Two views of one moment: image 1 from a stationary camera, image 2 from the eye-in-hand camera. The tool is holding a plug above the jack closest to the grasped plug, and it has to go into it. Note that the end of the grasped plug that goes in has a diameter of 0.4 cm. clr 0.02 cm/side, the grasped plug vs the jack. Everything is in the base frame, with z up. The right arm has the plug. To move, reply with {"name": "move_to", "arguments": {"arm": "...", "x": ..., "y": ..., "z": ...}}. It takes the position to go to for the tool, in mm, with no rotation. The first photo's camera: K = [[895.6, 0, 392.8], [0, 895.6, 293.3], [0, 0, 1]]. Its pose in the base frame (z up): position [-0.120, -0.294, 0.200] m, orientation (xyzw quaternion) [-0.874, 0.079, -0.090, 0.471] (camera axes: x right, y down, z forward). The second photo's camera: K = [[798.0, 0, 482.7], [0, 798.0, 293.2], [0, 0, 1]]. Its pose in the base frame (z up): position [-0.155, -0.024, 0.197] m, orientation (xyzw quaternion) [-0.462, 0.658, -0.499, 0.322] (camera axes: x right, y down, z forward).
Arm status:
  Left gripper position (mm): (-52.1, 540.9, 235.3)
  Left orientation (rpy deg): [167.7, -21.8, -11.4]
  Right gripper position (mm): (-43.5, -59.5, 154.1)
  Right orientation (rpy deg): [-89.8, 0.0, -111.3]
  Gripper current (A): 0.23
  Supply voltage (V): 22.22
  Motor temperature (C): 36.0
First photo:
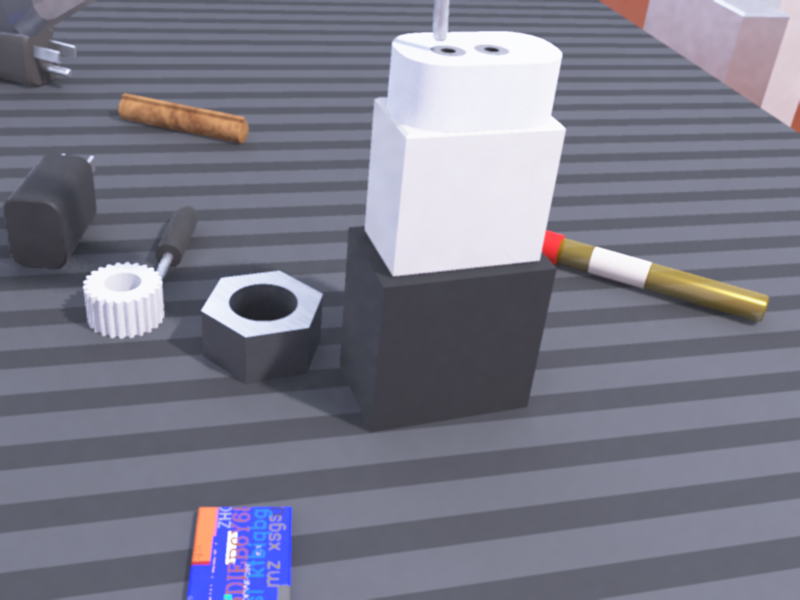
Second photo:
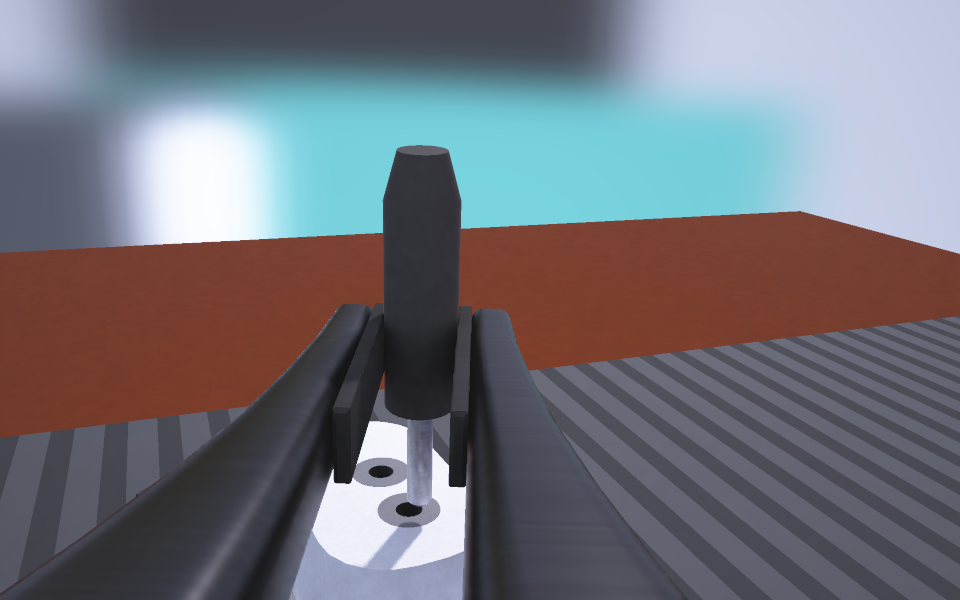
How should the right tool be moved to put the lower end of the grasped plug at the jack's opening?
{"name": "move_to", "arguments": {"arm": "right", "x": -40.4, "y": -58.7, "z": 150.9}}
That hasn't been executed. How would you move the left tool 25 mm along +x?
{"name": "move_to", "arguments": {"arm": "left", "x": -27.1, "y": 540.9, "z": 235.3}}
